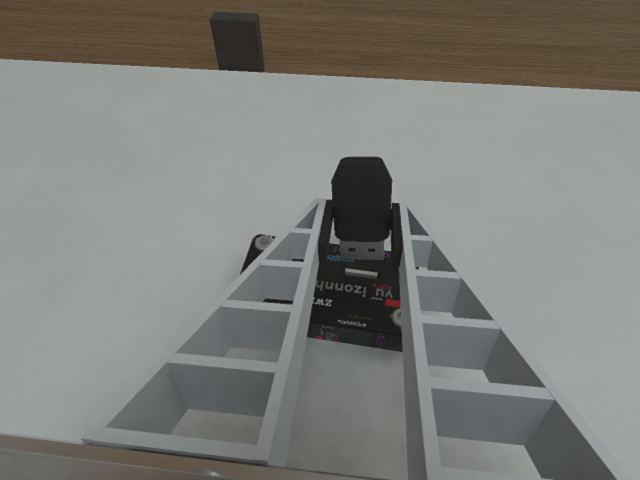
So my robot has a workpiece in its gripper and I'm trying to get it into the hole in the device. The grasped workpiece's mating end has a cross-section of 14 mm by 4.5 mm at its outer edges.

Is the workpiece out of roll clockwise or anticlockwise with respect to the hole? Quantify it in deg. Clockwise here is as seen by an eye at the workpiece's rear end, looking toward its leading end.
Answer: 2.4° anticlockwise
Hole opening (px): (361, 270)
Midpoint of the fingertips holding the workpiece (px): (362, 209)
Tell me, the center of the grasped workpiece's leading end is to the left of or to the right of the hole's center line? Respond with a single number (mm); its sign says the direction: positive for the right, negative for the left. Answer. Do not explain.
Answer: -0.6
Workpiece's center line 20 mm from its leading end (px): (361, 204)
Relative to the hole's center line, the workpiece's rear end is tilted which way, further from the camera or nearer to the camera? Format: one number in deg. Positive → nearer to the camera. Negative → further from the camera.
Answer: -11.5
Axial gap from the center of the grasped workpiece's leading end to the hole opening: 9.4 mm
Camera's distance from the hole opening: 13.9 cm
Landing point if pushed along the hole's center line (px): (359, 271)
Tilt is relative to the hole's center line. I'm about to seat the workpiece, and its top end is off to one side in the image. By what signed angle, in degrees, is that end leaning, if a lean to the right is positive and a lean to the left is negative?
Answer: -7.1°
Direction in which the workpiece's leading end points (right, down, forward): [0.07, 0.79, 0.61]
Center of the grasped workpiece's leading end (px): (362, 255)
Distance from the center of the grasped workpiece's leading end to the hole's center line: 0.8 mm
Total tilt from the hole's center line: 13.5°
